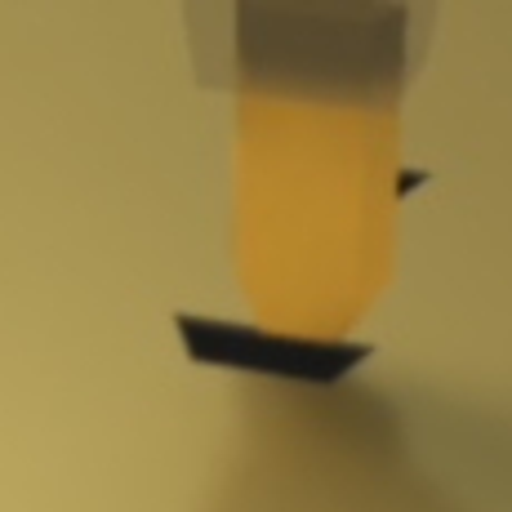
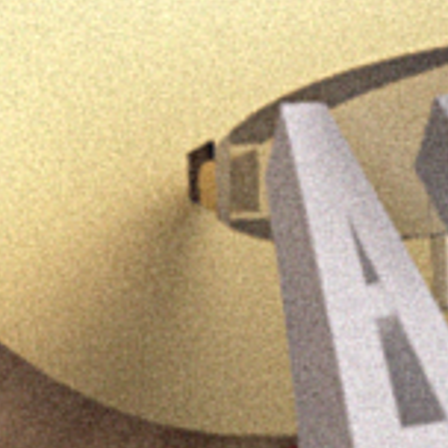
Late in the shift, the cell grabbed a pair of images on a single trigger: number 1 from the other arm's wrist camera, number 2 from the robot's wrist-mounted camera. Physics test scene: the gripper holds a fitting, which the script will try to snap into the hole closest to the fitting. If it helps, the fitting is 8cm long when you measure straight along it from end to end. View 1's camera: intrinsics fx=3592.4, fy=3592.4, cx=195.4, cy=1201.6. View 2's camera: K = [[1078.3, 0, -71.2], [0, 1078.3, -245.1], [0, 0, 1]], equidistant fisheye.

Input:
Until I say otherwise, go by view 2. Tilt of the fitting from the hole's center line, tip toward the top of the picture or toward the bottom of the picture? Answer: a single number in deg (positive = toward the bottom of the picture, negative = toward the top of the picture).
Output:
4.5

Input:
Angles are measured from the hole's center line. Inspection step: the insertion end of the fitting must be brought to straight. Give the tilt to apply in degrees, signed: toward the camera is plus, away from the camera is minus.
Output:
-3.4°

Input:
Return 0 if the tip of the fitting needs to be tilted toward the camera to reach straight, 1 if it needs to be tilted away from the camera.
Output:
1
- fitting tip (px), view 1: (300, 329)
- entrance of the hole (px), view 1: (267, 351)
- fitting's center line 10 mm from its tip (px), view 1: (310, 111)
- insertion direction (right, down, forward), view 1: [-0.07, 0.71, 0.70]
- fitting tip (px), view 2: (205, 187)
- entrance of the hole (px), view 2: (202, 175)
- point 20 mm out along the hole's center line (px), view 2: (252, 178)
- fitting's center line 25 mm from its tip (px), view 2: (286, 174)
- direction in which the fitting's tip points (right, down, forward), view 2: [-0.10, 0.42, 0.90]
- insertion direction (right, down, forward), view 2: [-0.03, 0.36, 0.93]
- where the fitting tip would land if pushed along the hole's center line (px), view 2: (202, 186)
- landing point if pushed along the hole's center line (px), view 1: (297, 358)
